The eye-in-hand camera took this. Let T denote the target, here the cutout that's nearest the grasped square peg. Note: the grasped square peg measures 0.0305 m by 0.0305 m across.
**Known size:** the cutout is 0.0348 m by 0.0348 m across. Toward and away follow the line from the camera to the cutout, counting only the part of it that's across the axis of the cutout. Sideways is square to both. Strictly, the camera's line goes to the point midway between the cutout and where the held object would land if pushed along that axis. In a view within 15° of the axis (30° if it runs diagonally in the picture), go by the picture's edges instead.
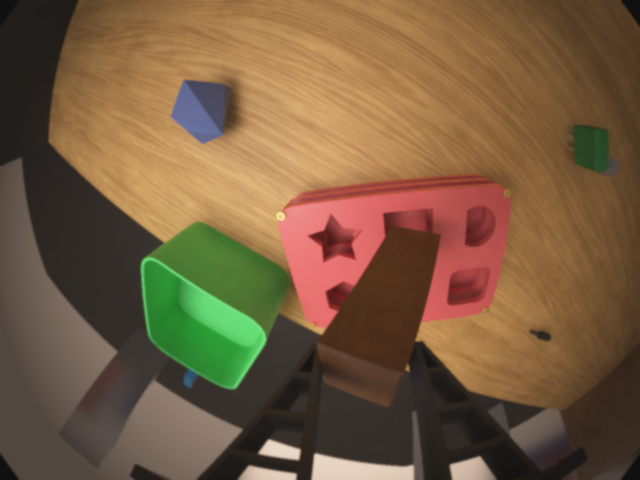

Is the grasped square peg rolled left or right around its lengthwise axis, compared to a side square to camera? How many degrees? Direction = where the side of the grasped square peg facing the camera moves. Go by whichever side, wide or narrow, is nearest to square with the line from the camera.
Left, 10 degrees
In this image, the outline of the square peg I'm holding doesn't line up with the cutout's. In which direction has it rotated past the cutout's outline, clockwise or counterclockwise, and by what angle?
Clockwise, 7°.
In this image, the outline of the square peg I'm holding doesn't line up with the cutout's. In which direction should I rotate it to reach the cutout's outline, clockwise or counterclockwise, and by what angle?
Counterclockwise, 7°.
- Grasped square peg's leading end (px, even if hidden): [413, 250]
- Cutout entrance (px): [409, 233]
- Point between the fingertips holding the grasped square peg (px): [367, 354]
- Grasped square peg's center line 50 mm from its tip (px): [392, 306]
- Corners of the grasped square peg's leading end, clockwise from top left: [393, 226], [439, 235], [431, 273], [390, 263]
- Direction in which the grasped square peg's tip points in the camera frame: [0.50, -0.48, 0.72]
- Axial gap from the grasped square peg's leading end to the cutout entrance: 20.0 mm
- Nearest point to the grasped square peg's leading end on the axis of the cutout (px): [414, 247]
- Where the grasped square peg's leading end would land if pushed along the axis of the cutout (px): [408, 236]
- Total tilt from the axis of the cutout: 21 degrees
